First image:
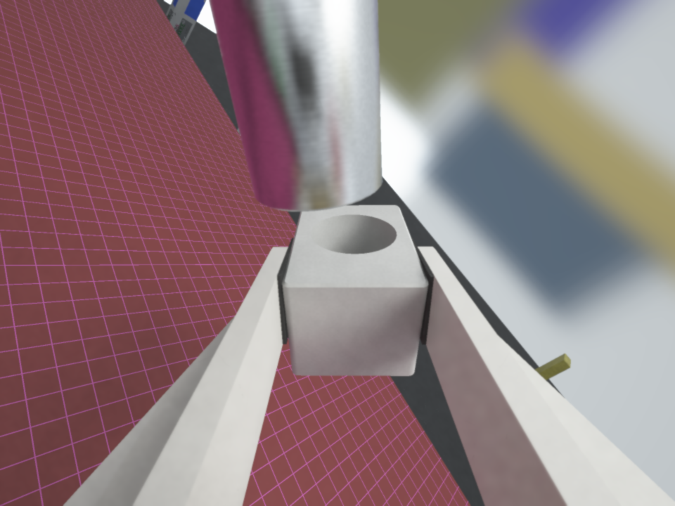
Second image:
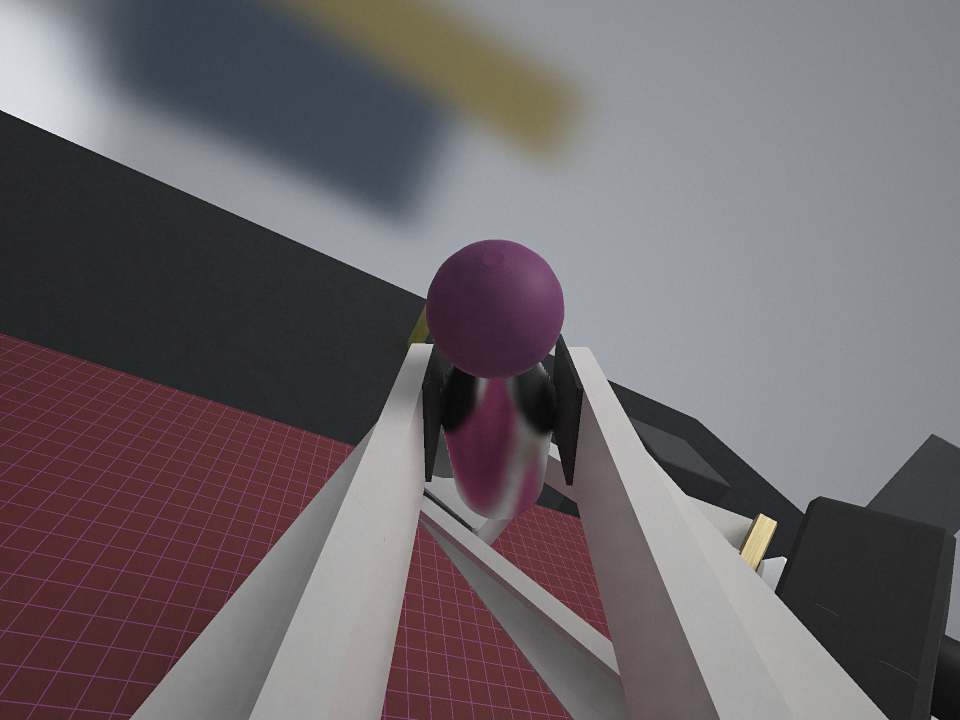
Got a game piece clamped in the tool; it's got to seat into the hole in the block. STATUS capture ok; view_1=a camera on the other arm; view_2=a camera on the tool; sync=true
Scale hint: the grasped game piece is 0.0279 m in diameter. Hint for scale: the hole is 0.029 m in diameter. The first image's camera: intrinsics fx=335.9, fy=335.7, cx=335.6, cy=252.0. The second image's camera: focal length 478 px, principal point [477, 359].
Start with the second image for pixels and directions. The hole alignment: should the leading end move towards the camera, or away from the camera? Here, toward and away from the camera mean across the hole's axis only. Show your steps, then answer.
The second image: leading end at [499, 475], hole at [449, 443]
The first image: leading end at [318, 186], hole at [353, 232]
Let g be the gap along the axis, d the offset away from the second image's camera, and s the offset to the right in the second image
s ≈ 17.2 mm
In the second image it looks -11.1 mm out along the axis: 0.5 g + 0.86 d - 0.08 s = -11.1
In the first image it looks 10.0 mm out along the axis: 0.89 g + 0.31 d - 0.33 s = 10.0
Solving: g = 27.0 mm, d = -27.0 mm
Final answer: away

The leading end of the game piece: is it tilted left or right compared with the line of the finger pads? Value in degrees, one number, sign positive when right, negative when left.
3

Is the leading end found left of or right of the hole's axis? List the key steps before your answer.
Leading end at [499, 475], hole at [449, 443]
Gap along the axis ≈ 27.0 mm
Pushed straight in, it lands at [496, 510]
Its miss has a component of 45.8 px right
Scale that way ≈ 2.67 px/mm
Offset = 45.8 / 2.67 = 17.2 mm
Final answer: right

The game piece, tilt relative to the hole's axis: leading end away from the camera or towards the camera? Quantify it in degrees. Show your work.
If it were straight, the game piece would be seen about 26° from end-on
It's seen about 22° from end-on
Its tail end leans 26 - 22 = 4° towards the camera, so its leading end points away from the camera
Final answer: away, 4°

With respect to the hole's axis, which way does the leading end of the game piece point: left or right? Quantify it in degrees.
right, 3°
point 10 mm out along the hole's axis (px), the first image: [353, 204]
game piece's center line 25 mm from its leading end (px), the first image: [301, 54]
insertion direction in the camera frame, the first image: [0.01, 0.86, 0.51]
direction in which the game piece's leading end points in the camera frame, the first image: [0.10, 0.85, 0.51]
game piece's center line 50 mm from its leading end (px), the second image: [496, 390]
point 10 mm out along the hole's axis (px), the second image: [448, 430]
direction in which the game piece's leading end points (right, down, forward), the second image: [0.05, 0.59, 0.81]
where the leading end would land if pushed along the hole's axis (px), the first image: [322, 286]
